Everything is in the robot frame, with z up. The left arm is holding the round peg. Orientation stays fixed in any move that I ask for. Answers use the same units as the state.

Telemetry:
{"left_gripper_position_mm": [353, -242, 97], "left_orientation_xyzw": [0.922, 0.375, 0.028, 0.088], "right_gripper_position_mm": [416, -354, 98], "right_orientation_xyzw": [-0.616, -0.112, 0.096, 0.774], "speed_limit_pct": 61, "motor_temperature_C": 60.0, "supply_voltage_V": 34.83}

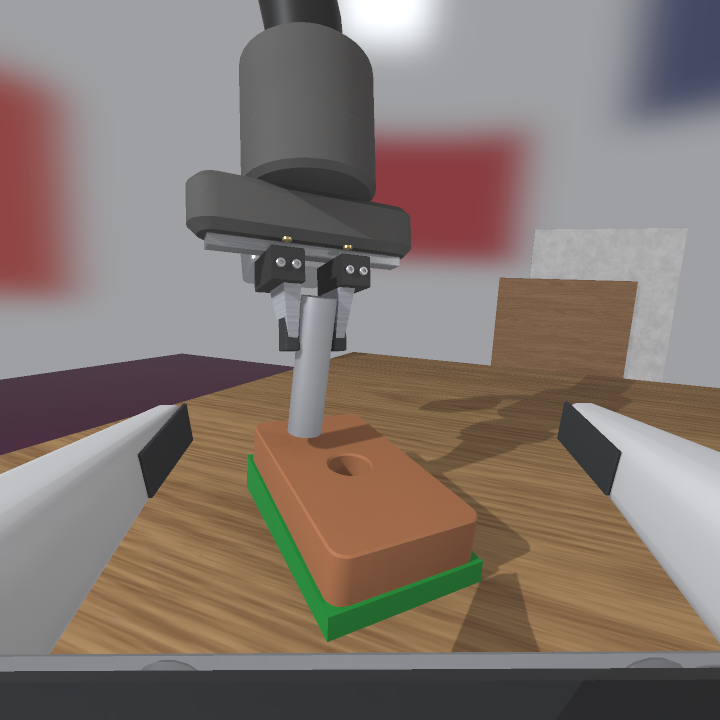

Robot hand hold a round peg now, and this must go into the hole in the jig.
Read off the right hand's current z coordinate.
98 mm
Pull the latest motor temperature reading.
60.0 C
